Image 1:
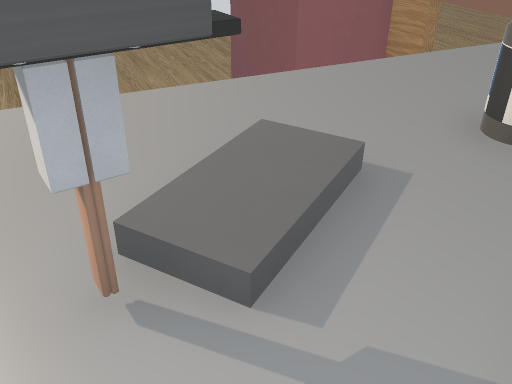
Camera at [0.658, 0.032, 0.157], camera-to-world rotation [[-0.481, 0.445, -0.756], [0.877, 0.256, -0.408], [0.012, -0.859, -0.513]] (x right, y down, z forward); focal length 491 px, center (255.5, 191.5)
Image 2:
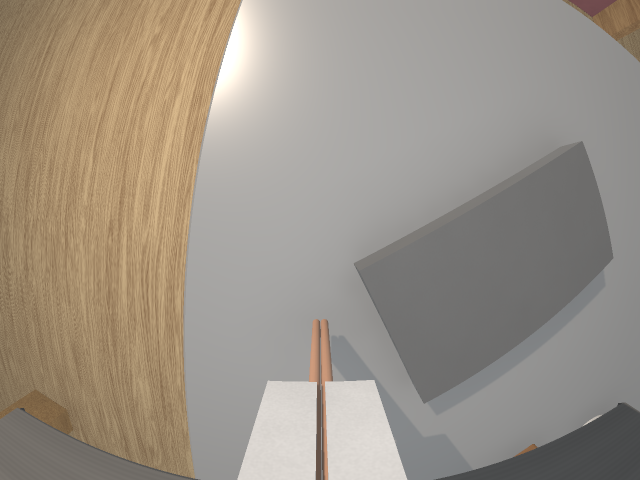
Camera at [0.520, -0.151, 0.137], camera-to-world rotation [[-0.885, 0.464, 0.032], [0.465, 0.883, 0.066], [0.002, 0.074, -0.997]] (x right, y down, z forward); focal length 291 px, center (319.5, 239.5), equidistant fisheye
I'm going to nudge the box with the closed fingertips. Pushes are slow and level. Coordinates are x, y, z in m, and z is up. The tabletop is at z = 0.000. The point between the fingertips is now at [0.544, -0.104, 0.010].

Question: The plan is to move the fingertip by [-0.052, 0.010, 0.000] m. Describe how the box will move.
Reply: It slides along with almost no turn.

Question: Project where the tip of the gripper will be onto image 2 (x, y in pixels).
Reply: [427, 298]
